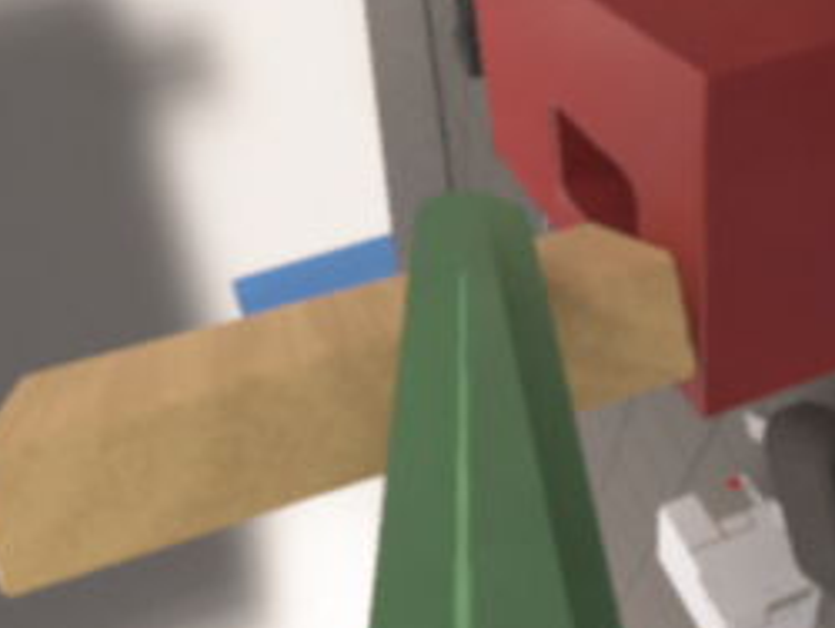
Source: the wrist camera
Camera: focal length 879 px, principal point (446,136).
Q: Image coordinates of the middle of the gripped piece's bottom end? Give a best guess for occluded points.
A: (639,291)
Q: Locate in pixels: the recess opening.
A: (589,190)
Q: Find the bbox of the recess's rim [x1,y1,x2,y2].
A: [547, 102, 636, 290]
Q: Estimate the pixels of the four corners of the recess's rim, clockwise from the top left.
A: (547,102), (632,187), (636,290), (556,193)
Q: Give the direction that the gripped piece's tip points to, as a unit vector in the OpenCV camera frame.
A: [0.95, -0.23, 0.22]
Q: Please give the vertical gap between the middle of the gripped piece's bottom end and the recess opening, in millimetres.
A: 0.6
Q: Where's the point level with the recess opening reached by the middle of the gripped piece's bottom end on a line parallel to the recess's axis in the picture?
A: (643,290)
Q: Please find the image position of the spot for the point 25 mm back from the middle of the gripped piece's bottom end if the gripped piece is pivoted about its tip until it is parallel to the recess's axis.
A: (478,345)
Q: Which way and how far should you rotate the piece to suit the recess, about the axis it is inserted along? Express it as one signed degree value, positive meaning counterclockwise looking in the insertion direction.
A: -23°
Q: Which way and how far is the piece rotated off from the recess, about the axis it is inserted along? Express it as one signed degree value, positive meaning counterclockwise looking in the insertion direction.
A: +23°
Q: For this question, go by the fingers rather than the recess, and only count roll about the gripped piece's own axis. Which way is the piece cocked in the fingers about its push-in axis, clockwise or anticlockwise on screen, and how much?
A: anticlockwise, 23°
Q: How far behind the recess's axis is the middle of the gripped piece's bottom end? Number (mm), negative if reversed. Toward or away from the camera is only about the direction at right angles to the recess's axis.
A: -8.2
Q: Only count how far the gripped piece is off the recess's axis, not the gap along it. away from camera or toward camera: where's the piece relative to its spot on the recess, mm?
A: toward camera, 8.2 mm
